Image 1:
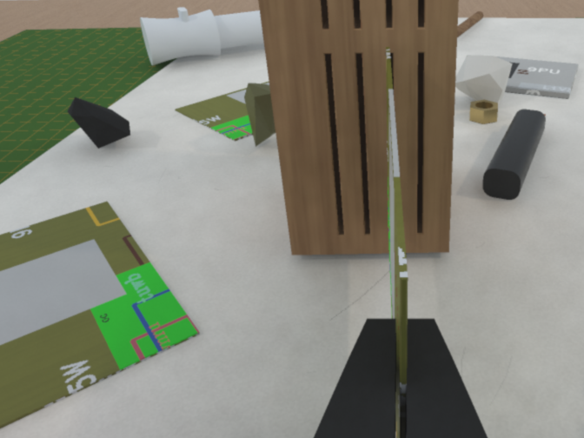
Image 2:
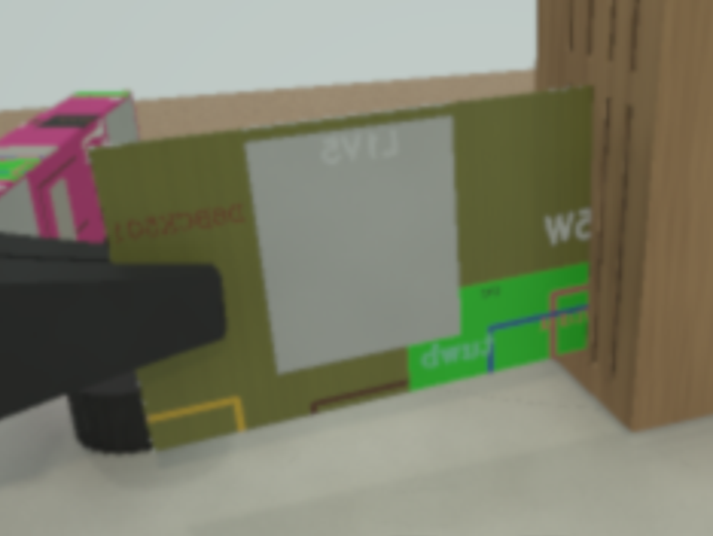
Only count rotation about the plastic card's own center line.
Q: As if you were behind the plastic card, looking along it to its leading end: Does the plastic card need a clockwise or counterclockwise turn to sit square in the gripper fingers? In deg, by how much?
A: Counterclockwise, 0.1°
